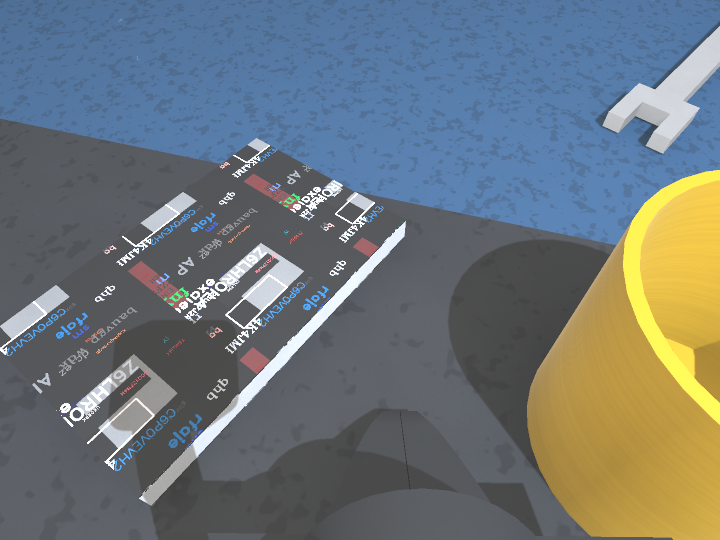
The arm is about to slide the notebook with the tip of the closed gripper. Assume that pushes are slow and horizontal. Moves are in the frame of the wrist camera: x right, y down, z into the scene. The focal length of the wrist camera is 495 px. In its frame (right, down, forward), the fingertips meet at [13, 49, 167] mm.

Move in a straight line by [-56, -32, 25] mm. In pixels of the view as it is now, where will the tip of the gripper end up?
[249, 313]

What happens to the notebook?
It slides along with almost no turn.
